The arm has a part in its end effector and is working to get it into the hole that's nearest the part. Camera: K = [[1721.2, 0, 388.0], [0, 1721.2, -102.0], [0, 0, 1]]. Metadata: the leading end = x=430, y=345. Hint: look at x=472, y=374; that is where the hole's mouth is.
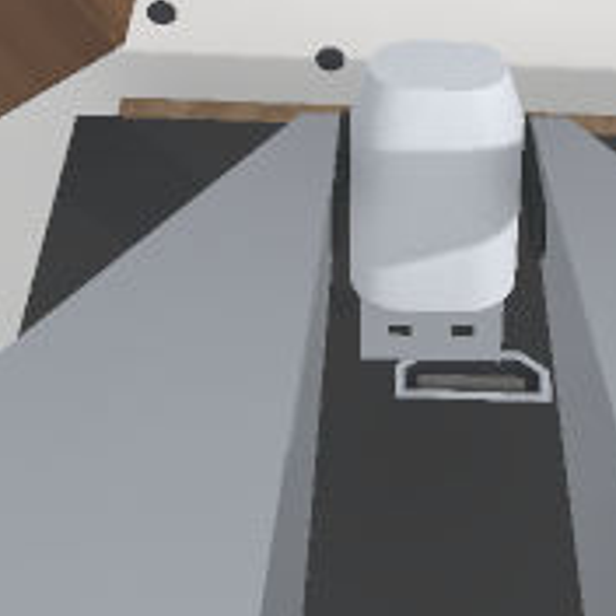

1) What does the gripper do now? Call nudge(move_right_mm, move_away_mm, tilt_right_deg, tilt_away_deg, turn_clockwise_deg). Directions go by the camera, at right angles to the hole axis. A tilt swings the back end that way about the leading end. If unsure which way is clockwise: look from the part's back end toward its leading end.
nudge(4.6, 3.5, 2, 0, 0)
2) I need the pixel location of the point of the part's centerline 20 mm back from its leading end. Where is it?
x=434, y=192
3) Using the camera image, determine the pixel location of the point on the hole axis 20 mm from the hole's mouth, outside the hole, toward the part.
x=485, y=230
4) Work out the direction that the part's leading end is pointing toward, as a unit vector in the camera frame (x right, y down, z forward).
[-0.01, 0.86, 0.50]
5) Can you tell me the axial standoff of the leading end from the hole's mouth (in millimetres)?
7.1 mm
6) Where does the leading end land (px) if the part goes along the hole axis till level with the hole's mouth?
x=426, y=395
